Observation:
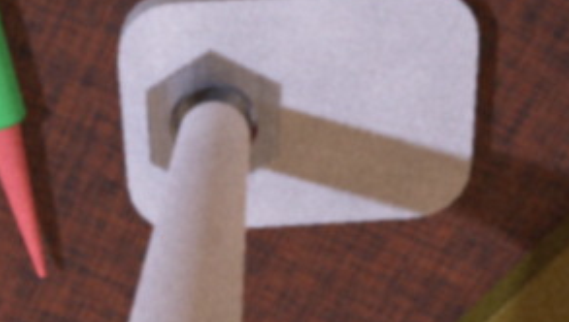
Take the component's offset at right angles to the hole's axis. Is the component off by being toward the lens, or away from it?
Toward the lens, 1 mm.
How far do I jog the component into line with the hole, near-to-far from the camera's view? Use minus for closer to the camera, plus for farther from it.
+1 mm
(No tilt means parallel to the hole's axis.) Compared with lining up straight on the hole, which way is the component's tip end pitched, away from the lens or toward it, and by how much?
Away from the lens, 3°
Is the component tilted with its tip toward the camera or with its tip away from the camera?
It's tilted 3° with its tip away from the camera.
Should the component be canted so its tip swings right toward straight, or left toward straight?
Left
